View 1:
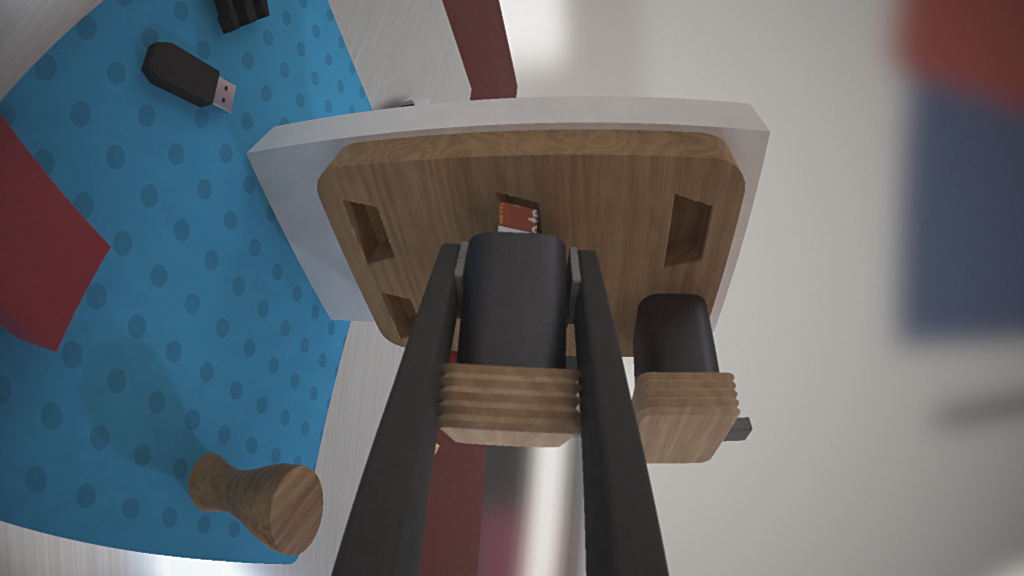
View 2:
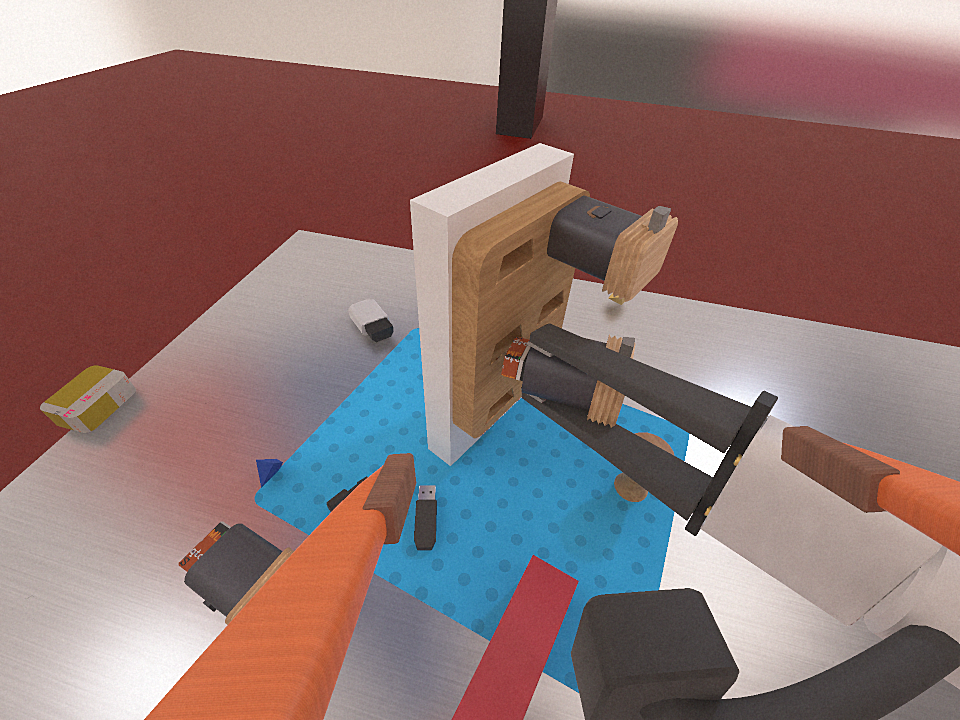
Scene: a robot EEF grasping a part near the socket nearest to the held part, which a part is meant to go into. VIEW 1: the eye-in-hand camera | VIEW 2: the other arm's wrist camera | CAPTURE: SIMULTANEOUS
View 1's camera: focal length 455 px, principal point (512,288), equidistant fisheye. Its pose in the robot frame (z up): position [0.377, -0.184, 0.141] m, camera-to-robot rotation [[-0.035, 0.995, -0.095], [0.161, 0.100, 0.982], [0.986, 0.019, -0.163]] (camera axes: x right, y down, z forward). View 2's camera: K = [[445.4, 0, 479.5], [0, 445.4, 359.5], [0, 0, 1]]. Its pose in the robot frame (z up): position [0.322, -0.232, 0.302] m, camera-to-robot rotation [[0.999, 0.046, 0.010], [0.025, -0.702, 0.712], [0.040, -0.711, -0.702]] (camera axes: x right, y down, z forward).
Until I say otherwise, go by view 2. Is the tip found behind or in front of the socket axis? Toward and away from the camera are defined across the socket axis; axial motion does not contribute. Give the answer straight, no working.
in front
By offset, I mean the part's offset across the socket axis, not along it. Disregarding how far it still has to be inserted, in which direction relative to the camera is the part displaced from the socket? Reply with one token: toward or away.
toward
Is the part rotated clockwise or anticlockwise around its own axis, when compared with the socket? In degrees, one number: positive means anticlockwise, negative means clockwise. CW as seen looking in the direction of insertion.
-8
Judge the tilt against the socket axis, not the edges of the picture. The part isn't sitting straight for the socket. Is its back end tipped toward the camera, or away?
Away
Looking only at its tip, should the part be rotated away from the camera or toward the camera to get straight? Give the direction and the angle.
Away from the camera, 12°
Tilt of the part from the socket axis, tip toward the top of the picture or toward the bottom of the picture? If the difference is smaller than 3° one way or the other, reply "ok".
down
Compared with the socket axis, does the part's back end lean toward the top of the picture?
yes
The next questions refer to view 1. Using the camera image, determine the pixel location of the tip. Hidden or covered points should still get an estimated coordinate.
(518,227)
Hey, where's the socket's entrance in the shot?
(521,232)
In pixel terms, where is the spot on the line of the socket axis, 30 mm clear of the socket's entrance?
(510,294)
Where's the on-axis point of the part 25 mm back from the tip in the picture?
(514,297)
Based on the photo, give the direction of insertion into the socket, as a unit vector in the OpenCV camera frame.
[0.13, -0.72, 0.69]
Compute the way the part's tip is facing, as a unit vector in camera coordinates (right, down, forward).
[0.05, -0.91, 0.42]
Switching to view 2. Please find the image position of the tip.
(509,353)
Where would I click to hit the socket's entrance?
(507,342)
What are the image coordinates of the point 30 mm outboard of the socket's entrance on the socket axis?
(548,366)
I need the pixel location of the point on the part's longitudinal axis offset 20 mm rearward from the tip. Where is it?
(541,362)
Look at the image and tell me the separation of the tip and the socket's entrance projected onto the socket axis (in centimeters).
0.70
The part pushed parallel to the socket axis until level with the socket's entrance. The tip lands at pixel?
(500,348)
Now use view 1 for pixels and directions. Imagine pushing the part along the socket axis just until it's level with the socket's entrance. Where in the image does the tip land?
(520,215)
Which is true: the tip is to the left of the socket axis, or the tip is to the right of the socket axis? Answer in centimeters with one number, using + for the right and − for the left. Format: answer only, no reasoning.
-0.12
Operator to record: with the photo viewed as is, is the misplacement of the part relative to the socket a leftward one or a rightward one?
Leftward
